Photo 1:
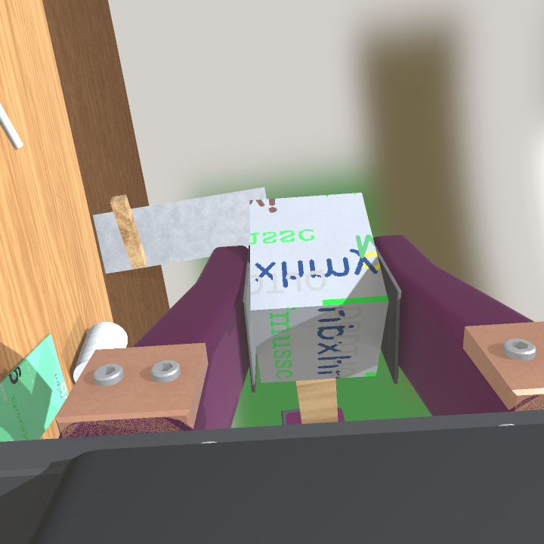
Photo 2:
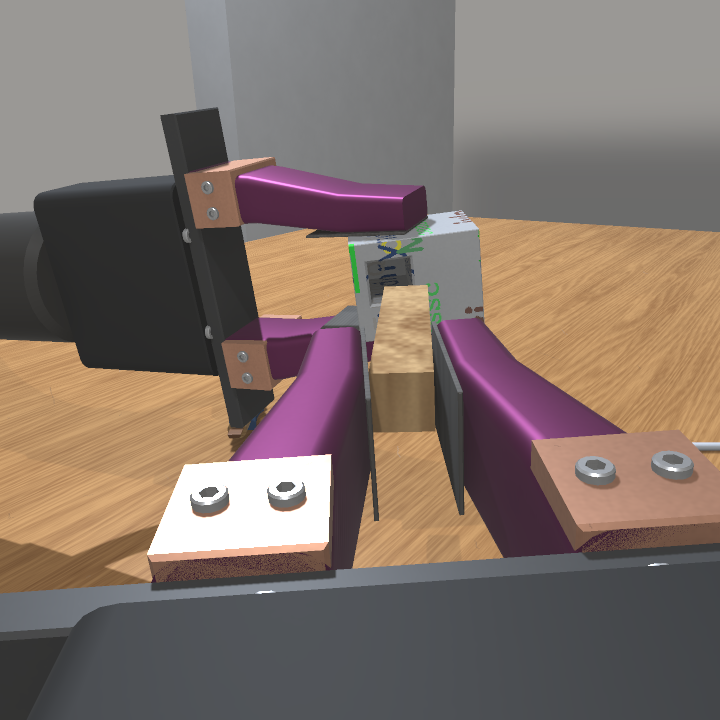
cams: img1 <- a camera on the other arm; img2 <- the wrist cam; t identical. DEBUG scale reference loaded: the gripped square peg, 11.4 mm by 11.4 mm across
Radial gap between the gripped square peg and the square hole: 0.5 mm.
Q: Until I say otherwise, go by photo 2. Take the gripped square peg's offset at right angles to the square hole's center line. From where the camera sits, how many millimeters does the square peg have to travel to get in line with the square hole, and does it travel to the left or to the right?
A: 2.4 mm, to the left

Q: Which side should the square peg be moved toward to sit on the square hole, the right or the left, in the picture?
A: left

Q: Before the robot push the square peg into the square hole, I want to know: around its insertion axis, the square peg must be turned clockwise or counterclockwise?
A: Counterclockwise

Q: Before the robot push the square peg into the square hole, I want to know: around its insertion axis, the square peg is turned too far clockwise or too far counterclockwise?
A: Too far clockwise

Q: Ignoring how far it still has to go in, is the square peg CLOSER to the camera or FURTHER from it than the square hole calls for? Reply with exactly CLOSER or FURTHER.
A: FURTHER

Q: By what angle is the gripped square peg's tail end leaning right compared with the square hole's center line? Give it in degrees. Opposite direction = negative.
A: -5.0

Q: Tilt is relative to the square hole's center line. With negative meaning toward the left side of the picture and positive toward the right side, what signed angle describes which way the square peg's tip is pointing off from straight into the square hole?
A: +5.0°

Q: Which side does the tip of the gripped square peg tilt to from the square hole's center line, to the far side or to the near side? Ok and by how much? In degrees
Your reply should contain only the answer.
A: 3.8° to the far side

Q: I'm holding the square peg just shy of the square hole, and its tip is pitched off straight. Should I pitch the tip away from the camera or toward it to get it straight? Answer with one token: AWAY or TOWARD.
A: TOWARD
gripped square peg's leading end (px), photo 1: (313, 366)
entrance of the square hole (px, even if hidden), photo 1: (325, 344)
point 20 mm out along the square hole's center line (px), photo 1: (323, 382)
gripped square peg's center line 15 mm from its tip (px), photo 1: (316, 396)
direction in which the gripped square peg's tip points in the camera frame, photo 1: [-0.12, -0.74, -0.66]
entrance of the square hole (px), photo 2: (390, 281)
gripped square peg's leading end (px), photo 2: (406, 306)
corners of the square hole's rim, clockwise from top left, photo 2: (366, 263), (410, 257), (414, 299), (371, 305)
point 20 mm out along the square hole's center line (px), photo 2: (396, 302)
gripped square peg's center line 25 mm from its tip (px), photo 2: (405, 335)
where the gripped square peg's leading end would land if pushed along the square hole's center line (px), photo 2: (402, 290)
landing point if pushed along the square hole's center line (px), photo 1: (313, 336)
